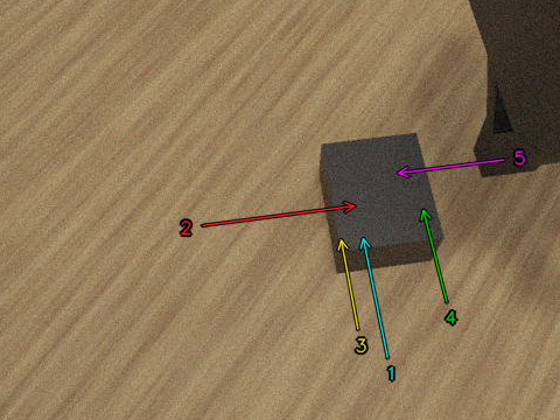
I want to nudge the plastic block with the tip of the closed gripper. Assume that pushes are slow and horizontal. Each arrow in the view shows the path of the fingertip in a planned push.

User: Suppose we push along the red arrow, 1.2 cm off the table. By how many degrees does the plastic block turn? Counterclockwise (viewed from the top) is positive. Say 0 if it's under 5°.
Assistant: 0
